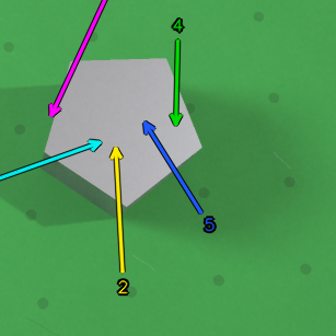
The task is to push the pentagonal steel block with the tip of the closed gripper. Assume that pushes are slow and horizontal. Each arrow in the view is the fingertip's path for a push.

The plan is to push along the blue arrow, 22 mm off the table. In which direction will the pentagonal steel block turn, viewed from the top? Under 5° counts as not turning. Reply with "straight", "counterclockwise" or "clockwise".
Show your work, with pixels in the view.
The push goes from (200, 212) to (145, 123).
In the view, it goes mostly up.
The center of mass is at (116, 134).
The push's line passes right of the center of mass.
Pushing up, right of the center of mass, turns it counterclockwise.
Answer: counterclockwise
